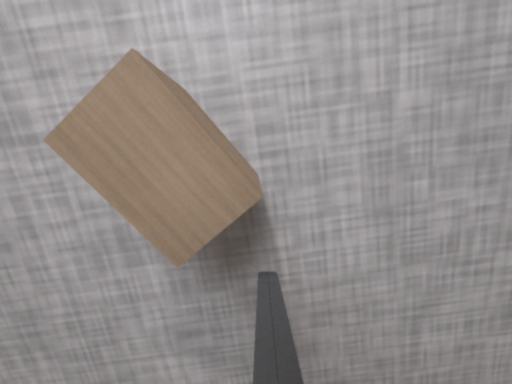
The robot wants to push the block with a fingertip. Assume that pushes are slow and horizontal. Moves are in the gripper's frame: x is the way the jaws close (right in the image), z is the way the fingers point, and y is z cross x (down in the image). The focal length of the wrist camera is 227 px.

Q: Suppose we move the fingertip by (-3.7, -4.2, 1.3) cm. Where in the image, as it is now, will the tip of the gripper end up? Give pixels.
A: (202, 204)

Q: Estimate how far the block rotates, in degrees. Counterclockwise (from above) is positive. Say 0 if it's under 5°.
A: 0
